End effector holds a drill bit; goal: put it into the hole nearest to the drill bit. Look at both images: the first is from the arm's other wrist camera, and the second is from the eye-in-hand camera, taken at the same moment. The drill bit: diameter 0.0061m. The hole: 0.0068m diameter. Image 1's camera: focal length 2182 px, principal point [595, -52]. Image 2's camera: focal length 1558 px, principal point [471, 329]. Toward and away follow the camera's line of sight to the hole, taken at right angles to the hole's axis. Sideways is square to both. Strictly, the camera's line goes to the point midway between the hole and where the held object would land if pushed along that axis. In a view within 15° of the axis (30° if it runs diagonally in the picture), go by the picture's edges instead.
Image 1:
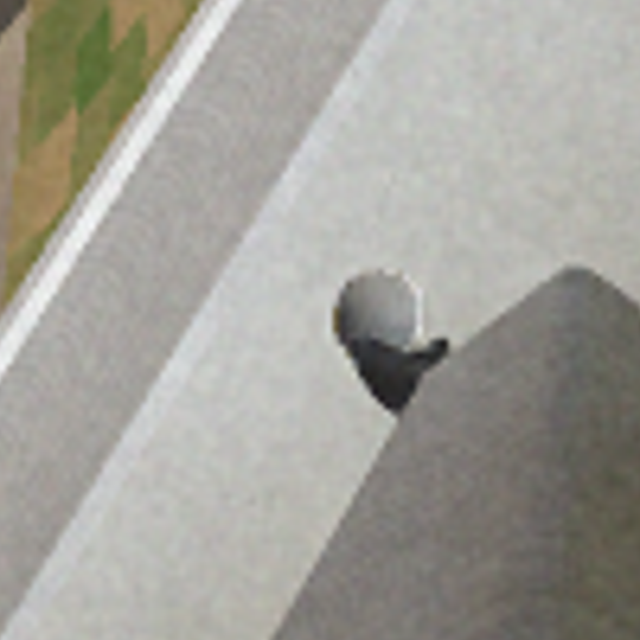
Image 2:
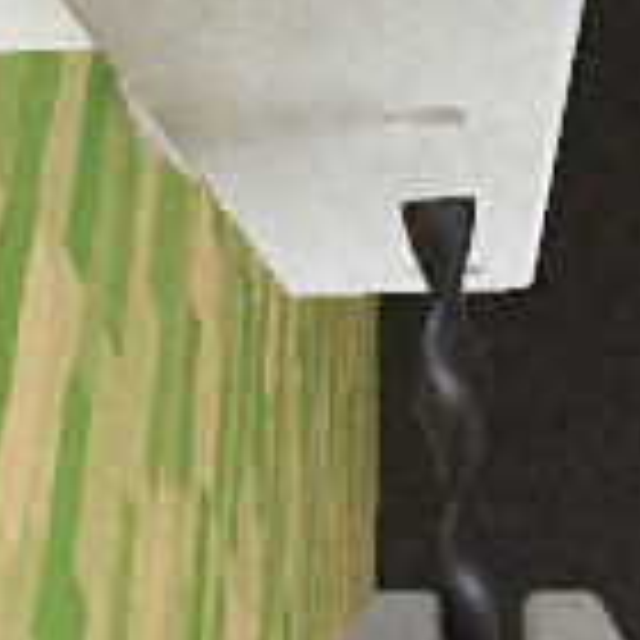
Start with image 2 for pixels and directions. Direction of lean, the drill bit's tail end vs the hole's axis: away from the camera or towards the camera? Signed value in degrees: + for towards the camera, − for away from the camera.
0.8
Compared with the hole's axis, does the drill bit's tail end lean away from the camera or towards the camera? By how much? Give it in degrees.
Towards, 0.8°
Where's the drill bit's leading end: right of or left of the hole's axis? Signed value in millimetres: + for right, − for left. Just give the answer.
0.9
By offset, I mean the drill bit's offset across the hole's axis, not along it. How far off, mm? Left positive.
-0.9 mm
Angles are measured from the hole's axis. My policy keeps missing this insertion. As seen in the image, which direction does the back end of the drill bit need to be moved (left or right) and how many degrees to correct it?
Left, 3.1 degrees
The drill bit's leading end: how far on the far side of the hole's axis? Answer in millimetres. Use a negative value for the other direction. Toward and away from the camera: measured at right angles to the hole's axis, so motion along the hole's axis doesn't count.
-3.5
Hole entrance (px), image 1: [378, 316]
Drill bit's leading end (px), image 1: [385, 365]
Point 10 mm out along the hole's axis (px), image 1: [433, 332]
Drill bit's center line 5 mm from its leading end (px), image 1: [409, 374]
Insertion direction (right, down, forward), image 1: [-0.47, 0.04, 0.88]
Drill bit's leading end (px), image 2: [438, 201]
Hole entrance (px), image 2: [425, 118]
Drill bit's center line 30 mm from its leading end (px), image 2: [470, 579]
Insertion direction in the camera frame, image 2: [-0.03, -0.99, 0.14]
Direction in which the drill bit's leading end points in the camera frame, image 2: [-0.09, -0.98, 0.15]
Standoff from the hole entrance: 7.9 mm
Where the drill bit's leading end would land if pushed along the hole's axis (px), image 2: [435, 106]
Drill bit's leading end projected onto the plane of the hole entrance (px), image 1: [344, 351]
